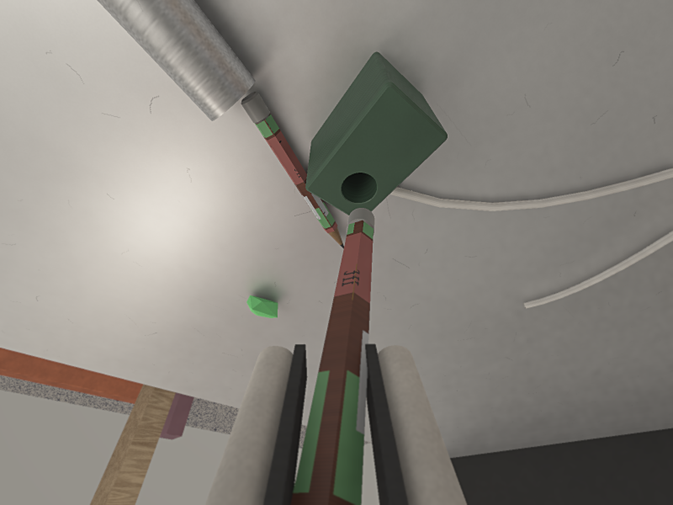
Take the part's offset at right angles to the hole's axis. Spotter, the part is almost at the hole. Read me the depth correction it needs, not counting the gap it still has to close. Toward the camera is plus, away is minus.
-2.1 mm

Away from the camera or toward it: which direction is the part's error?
Toward the camera.

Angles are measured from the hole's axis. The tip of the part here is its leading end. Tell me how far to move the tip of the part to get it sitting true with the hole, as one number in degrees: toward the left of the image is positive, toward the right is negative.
6°

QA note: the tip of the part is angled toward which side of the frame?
Right

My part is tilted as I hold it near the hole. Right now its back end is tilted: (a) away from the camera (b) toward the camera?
b
